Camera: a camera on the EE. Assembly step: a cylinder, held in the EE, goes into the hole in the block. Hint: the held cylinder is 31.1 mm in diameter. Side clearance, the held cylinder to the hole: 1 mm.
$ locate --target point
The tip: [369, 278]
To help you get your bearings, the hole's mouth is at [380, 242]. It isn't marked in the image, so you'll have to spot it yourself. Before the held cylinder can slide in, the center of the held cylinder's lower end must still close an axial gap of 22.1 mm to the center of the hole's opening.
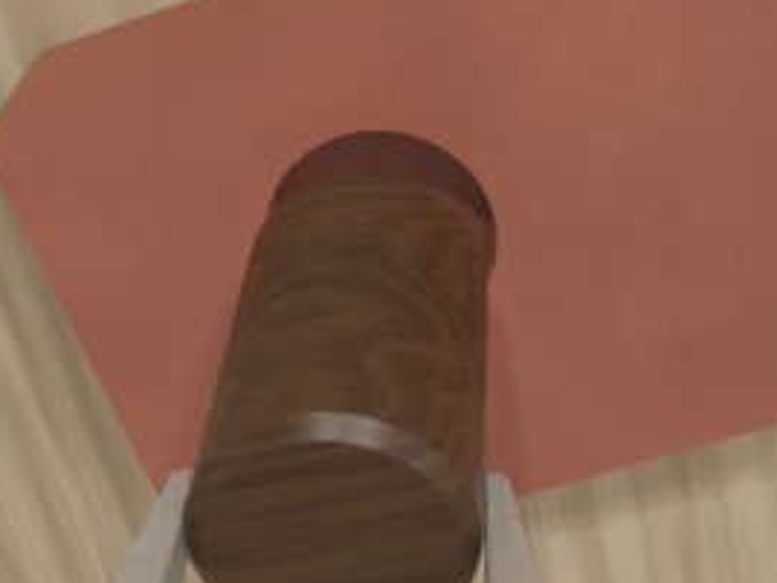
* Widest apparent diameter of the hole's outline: 233 px
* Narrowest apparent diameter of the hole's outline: 215 px
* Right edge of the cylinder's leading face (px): [473, 290]
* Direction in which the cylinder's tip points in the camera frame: [0.02, -0.62, 0.79]
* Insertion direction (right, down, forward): [-0.01, -0.55, 0.83]
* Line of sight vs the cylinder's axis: 30 degrees
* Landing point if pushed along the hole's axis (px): [376, 211]
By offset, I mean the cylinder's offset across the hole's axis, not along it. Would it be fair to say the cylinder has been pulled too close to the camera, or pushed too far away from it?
pulled
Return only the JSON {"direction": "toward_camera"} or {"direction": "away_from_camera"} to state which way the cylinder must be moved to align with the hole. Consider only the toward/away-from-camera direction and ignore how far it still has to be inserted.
{"direction": "away_from_camera"}
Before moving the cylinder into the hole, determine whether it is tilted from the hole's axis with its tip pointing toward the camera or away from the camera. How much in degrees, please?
Toward, 5 degrees
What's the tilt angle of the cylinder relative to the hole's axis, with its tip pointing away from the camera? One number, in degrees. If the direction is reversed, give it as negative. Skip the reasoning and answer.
-5
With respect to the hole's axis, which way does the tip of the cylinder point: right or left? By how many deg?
Right, 1 degree
